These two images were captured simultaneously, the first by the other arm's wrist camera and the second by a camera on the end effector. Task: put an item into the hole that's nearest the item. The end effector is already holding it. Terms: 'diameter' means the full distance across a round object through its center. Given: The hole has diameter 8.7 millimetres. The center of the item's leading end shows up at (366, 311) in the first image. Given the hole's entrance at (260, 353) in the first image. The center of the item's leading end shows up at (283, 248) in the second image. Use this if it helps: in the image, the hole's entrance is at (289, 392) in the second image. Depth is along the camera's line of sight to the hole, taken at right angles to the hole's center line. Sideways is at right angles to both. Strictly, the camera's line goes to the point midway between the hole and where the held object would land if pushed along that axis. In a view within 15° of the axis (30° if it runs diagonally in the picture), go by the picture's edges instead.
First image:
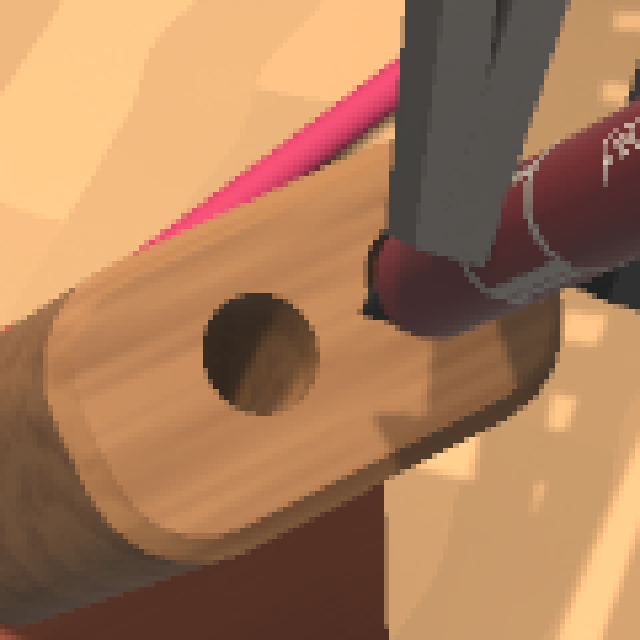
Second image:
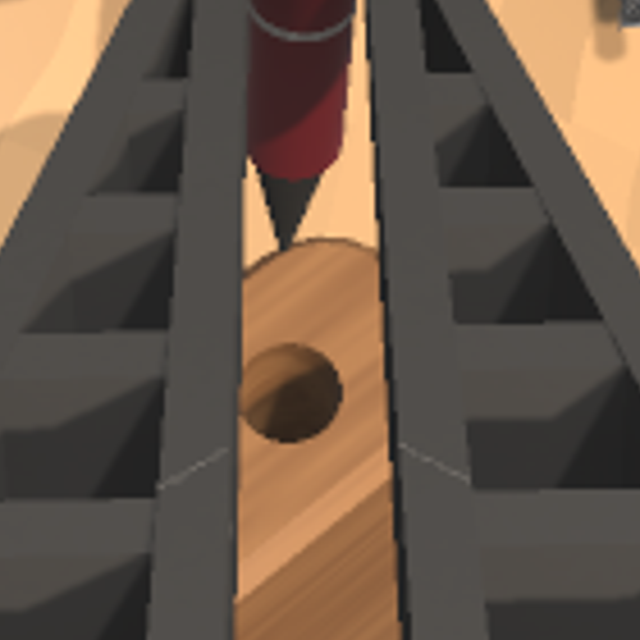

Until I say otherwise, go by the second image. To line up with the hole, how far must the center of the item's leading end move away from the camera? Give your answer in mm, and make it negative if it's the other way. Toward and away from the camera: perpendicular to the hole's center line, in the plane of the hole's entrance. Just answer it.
-0.6

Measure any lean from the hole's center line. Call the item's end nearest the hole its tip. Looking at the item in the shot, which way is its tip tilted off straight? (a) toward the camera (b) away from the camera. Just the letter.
a

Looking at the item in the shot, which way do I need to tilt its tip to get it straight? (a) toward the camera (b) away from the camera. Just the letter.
b

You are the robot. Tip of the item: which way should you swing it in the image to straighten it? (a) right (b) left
a

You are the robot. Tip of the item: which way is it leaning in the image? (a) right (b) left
b
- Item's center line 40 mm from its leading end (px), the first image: (588, 204)
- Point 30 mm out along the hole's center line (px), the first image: (423, 274)
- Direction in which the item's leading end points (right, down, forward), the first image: [-0.34, 0.17, 0.92]
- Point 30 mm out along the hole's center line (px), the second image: (282, 182)
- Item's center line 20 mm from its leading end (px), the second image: (296, 79)
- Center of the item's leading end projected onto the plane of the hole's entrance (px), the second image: (288, 385)
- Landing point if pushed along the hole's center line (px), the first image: (260, 362)
